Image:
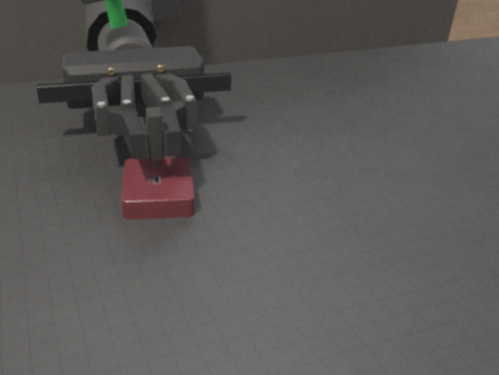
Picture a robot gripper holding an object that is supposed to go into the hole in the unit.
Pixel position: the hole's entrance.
(156, 179)
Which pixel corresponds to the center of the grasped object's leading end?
(156, 165)
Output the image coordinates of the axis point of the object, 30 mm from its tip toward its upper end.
(154, 120)
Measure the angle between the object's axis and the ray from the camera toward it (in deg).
53°
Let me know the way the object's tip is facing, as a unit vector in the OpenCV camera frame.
[-0.02, 0.76, 0.65]
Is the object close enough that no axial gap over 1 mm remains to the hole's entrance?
No
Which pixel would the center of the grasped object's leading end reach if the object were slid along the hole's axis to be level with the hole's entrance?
(156, 178)
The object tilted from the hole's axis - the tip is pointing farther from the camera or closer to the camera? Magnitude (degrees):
Farther, 9°
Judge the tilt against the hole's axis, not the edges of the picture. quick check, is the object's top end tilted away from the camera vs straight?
no
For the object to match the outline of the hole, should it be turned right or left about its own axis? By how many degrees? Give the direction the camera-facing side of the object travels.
Unclear from this view: somewhere between 12° left and 21° right. I'd look again from closer, or from another side.
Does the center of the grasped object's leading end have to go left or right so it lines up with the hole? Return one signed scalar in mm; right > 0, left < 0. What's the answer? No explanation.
0.0
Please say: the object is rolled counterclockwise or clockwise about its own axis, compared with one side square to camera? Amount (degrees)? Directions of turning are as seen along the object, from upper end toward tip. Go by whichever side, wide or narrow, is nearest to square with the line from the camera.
Hard to tell from this view: probably between 18° clockwise and 15° counterclockwise. I'd look again from closer, or from another side.
